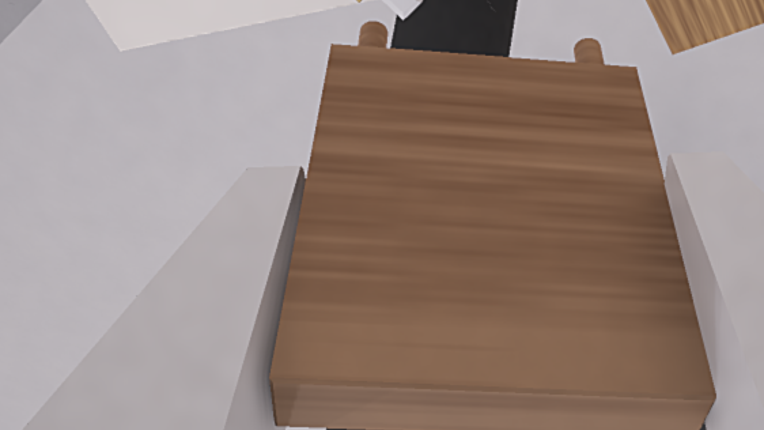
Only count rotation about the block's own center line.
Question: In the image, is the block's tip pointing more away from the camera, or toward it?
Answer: Away
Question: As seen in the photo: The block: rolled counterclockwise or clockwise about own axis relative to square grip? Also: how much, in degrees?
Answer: 8° clockwise
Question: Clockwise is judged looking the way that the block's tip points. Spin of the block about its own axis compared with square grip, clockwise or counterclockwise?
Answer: Clockwise
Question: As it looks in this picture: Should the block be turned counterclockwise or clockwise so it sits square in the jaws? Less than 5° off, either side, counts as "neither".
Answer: Counterclockwise
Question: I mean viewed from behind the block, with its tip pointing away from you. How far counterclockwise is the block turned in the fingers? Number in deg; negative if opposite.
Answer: -8
